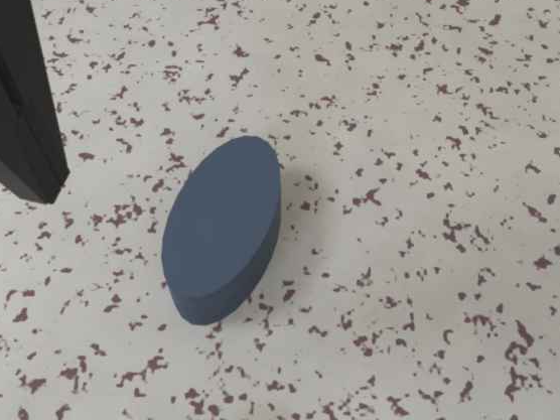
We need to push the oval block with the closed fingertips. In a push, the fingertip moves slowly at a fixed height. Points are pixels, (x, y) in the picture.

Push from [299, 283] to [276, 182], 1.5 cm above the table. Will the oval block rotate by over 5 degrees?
Yes
